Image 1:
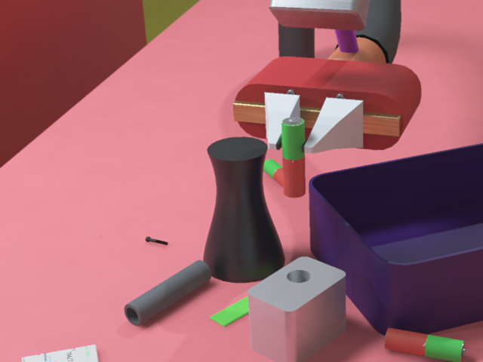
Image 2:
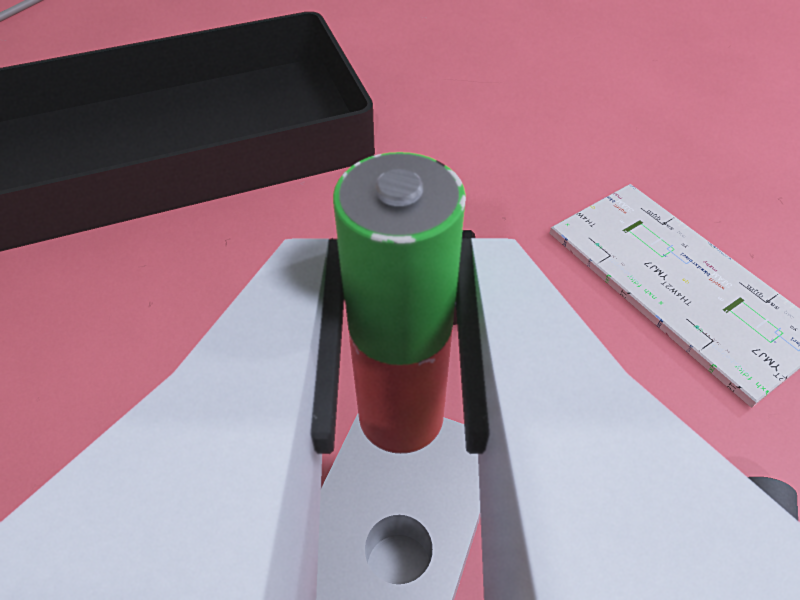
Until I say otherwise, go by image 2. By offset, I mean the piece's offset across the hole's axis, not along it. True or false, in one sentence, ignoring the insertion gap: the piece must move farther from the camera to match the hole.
False, it must not move farther from the camera.
